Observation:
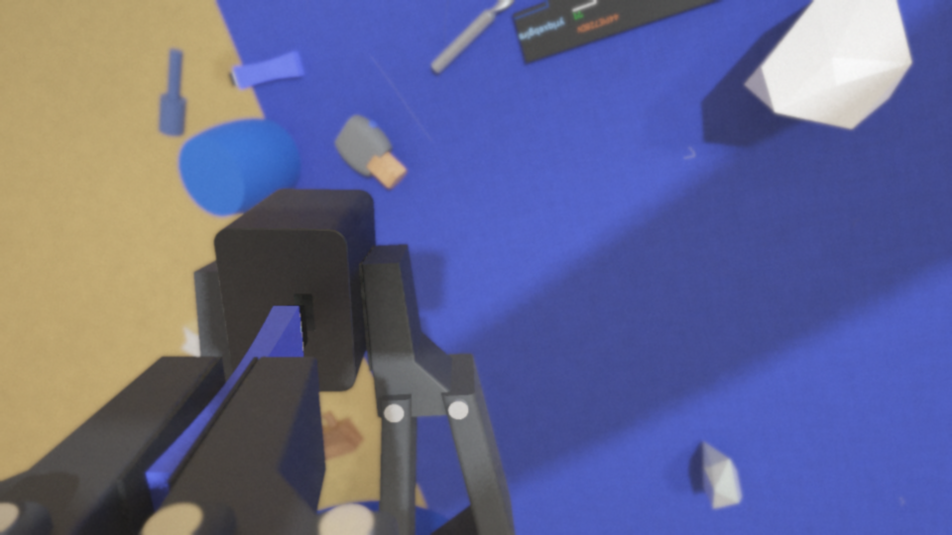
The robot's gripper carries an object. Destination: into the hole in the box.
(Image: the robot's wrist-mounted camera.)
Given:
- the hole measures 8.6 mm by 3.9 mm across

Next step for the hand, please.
It's lined up and straight, so guide it straight in.
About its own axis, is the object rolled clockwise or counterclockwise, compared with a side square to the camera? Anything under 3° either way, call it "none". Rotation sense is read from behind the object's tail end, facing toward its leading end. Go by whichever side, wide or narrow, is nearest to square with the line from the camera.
Counterclockwise
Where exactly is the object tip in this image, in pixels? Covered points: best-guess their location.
(297, 323)
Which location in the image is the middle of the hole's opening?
(304, 312)
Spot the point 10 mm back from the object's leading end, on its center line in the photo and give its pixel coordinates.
(282, 347)
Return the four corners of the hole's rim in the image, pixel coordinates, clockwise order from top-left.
(293, 293), (312, 293), (315, 331), (297, 330)
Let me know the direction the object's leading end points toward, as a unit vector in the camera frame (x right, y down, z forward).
[-0.02, -0.34, 0.94]
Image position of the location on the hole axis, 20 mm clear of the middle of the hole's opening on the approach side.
(274, 360)
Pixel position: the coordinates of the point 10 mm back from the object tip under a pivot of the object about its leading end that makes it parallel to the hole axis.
(282, 347)
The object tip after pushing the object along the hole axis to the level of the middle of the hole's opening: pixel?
(304, 312)
